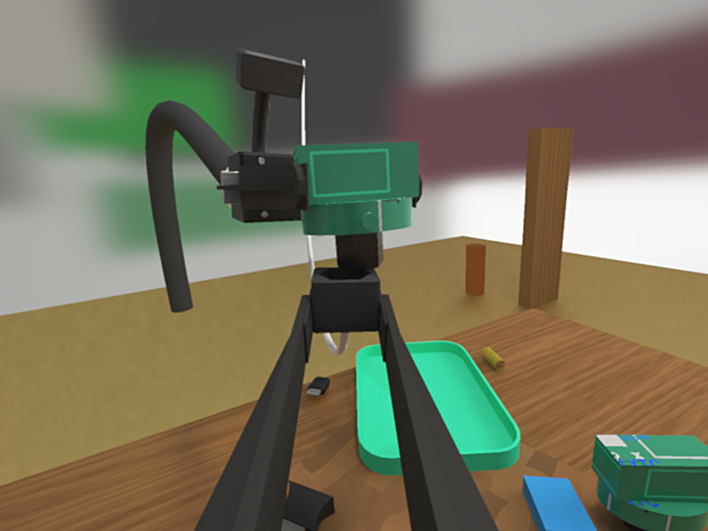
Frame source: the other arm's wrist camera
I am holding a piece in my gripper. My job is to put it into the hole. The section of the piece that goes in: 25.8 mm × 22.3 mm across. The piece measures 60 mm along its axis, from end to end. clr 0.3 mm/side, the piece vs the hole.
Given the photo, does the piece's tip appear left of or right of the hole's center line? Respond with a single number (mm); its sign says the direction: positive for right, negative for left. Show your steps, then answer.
Tip at (360, 264), hole at (344, 273)
Gap along the axis ≈ 0.8 mm
Pushed straight in, it lands at (360, 266)
Its miss has a component of 16.1 px right
Scale that way ≈ 1.95 px/mm
Offset = 16.1 / 1.95 = 8.3 mm
So: 8.3
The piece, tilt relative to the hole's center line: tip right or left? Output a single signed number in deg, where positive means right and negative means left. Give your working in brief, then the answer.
Tip at (360, 264)
50 mm back along its center line: (355, 167)
If it were straight, that would be at (360, 167)
The difference has a component of 5.9 px left
At about 2.0 px/mm, that's 5.9 / 2.0 = 3.0 mm
Its rear end leans asin(3.0 / 50) = 3° that way, so its tip points right
So: 3
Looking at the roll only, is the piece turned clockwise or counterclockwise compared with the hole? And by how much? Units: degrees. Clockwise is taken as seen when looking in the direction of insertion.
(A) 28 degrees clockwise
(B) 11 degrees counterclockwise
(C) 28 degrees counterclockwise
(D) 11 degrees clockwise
B
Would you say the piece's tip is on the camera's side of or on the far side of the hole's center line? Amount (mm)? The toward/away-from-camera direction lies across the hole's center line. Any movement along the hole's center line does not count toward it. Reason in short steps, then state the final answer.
Tip at (360, 264), hole at (344, 273)
Gap along the axis ≈ 0.8 mm
Pushed straight in, it lands at (360, 266)
Its miss has a component of 7.0 px away from the camera
Scale that way ≈ 0.48 px/mm
Offset = 7.0 / 0.48 = 14.6 mm
So: 14.6 mm to the far side
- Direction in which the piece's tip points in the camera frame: [0.06, 0.98, 0.21]
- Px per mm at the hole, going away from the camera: 0.5
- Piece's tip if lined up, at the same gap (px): (344, 271)
